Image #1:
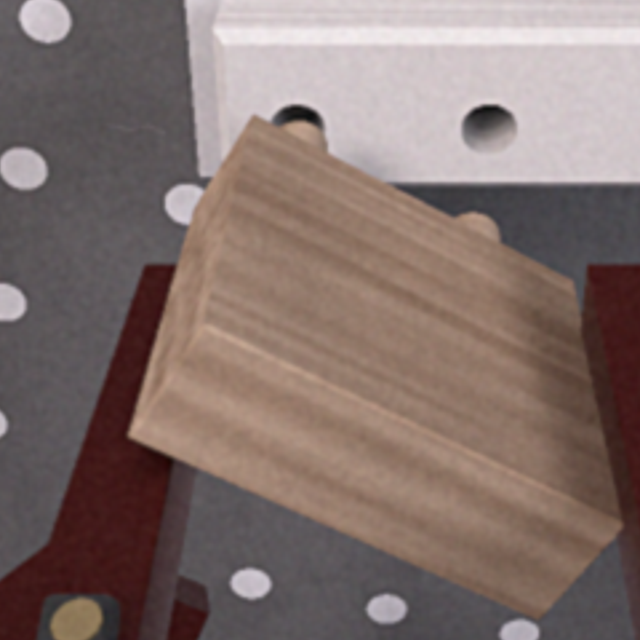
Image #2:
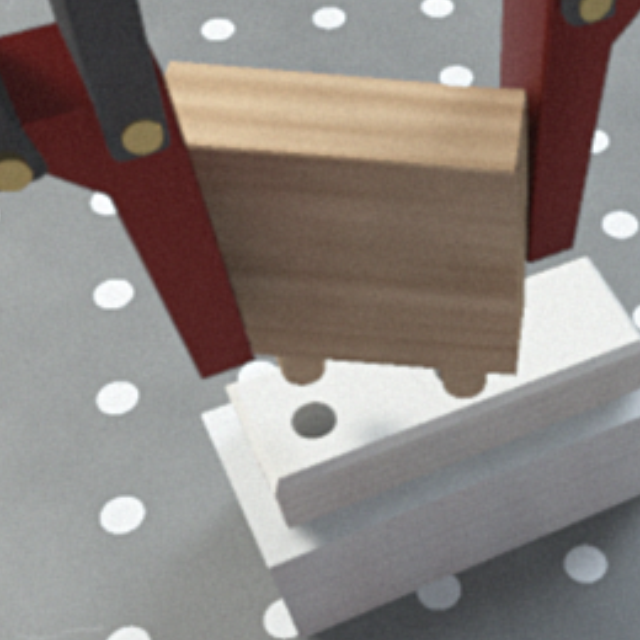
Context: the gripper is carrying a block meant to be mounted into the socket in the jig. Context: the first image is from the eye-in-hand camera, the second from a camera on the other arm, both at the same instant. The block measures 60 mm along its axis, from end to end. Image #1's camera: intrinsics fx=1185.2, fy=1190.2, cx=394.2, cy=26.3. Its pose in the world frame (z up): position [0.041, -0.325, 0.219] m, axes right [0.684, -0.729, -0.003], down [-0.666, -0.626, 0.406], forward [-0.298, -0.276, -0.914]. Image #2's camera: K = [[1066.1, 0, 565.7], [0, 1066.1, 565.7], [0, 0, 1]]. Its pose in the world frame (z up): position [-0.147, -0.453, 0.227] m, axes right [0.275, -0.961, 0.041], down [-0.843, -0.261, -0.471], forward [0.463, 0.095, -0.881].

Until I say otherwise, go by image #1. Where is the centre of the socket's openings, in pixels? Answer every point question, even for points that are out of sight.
(393, 129)
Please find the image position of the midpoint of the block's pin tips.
(387, 190)
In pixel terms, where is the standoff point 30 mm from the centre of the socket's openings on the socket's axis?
(392, 235)
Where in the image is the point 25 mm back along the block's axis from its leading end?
(385, 289)
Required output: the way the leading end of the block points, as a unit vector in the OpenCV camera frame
[0.00, -0.41, 0.91]
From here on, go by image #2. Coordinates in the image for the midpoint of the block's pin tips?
(384, 376)
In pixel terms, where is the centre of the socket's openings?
(385, 393)
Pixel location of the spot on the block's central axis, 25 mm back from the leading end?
(368, 285)
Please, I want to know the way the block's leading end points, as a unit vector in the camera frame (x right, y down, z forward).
[-0.04, 0.47, 0.88]
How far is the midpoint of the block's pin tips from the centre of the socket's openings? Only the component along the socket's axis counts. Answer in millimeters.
11.2 mm
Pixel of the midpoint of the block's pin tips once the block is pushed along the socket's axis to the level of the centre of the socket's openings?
(390, 411)
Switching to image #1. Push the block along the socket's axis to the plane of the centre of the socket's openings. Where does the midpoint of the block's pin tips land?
(387, 154)
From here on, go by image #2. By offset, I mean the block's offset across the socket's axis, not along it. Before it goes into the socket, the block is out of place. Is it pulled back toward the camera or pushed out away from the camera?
Pulled back
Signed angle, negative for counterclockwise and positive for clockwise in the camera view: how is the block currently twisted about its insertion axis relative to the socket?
31°
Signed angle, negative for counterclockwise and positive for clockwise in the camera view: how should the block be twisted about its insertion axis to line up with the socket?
-31°
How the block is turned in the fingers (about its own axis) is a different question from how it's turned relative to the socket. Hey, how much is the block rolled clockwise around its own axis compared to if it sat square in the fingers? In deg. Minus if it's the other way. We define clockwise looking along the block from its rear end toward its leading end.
31
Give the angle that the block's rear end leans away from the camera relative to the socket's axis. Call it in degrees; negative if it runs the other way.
0
